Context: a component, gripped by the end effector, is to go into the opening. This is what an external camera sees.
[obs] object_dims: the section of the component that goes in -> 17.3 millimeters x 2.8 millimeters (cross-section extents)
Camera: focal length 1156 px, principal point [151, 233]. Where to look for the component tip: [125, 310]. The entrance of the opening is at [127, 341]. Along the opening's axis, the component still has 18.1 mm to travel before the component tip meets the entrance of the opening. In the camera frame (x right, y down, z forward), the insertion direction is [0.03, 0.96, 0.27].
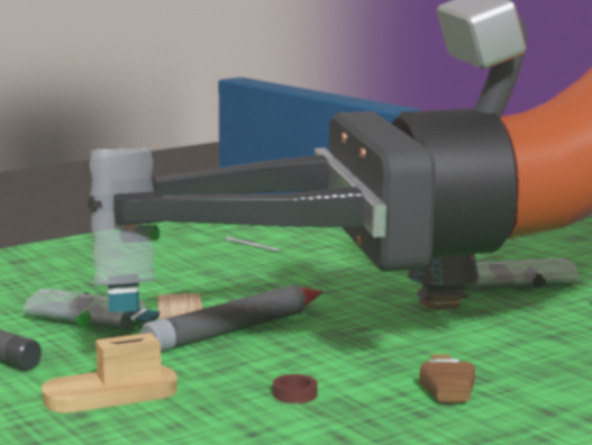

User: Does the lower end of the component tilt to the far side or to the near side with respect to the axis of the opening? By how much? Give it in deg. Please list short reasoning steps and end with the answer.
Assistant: If it were straight, the component would be seen about 71° from end-on
It's seen about 82° from end-on
Its top leans 82 - 71 = 11° to the far side, so its lower end points to the near side
Answer: Near side, 11°
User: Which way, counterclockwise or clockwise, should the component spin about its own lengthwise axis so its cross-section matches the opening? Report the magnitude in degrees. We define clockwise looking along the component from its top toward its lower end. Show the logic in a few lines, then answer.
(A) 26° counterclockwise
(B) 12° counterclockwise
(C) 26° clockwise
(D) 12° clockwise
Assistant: Across its lower end, its midline runs from [111, 312] to [139, 309]
Matched to the opening, that would run from [109, 311] to [140, 309]
So it's rolled about 12° counterclockwise
Answer: D
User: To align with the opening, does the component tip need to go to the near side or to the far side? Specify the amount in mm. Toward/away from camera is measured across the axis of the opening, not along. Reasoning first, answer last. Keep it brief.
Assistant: Lower end at [125, 310], opening at [127, 341]
Gap along the axis ≈ 18.1 mm
Pushed straight in, it lands at [126, 345]
Its miss has a component of 3.5 px to the near side
Scale that way ≈ 0.71 px/mm
Offset = 3.5 / 0.71 = 4.9 mm
Answer: Far side, 4.9 mm
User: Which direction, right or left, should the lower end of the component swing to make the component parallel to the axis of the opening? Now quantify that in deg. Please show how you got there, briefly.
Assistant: Lower end at [125, 310]
50 mm back along its center line: [122, 210]
If it were straight, that would be at [121, 213]
The difference has a component of 1.1 px right
At about 2.05 px/mm, that's 1.1 / 2.05 = 0.5 mm
Its top leans asin(0.5 / 50) = 1° that way, so its lower end points left
Answer: Right, 1°
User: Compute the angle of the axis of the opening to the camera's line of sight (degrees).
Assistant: 69°
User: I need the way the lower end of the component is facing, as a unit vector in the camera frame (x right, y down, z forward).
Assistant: [0.02, 1.00, 0.08]
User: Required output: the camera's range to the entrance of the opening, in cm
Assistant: 58.5 cm
